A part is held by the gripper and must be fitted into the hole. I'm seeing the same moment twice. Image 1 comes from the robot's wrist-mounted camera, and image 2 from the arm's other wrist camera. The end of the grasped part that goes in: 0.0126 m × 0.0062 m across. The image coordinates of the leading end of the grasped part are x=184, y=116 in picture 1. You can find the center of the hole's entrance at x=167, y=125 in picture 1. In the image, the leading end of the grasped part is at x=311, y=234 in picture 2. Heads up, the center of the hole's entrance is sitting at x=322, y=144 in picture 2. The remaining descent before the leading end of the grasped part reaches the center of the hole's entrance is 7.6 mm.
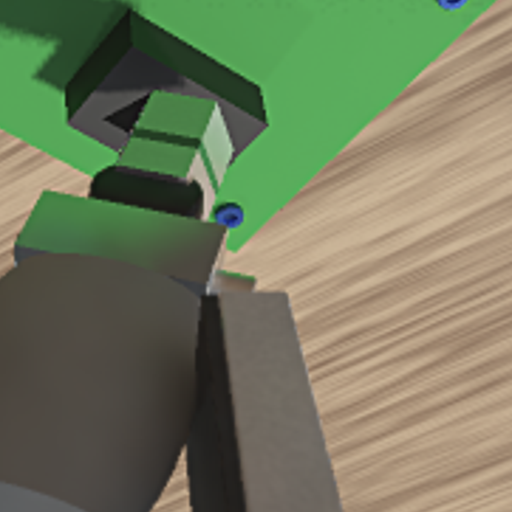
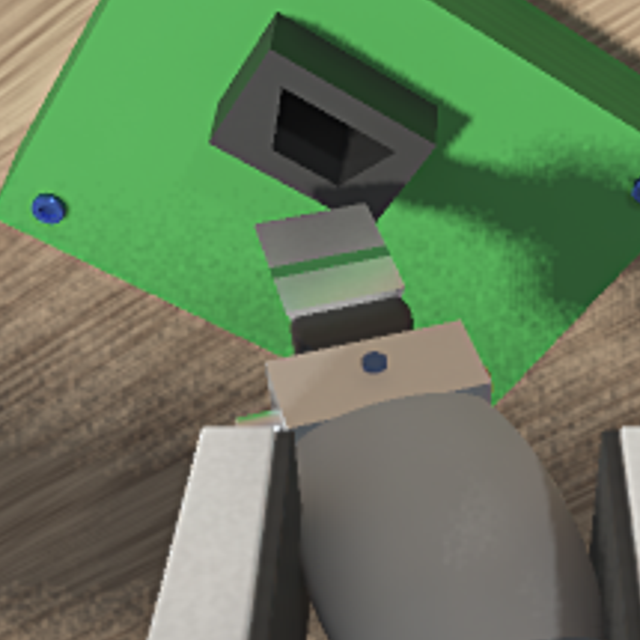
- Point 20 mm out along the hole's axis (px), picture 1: x=178, y=229
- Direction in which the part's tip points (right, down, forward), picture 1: [0.29, -0.62, 0.72]
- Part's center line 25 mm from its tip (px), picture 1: x=127, y=246
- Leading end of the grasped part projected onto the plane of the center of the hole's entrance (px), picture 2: x=316, y=195
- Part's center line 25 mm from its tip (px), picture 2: x=372, y=382

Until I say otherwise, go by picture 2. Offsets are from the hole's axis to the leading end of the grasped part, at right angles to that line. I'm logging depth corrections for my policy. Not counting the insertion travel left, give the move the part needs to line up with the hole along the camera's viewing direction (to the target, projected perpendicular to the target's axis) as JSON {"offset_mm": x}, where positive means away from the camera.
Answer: {"offset_mm": -7.0}

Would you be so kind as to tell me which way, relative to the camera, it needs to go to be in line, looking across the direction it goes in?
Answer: Toward the camera

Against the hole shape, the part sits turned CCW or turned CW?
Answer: CCW
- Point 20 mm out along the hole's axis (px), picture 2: x=309, y=252

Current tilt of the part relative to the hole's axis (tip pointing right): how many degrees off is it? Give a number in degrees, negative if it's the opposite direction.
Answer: -18.0

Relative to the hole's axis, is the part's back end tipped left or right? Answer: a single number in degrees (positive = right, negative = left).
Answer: +18.0
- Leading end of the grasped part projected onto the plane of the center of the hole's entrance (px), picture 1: x=179, y=79
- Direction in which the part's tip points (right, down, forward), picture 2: [-0.32, -0.66, 0.68]
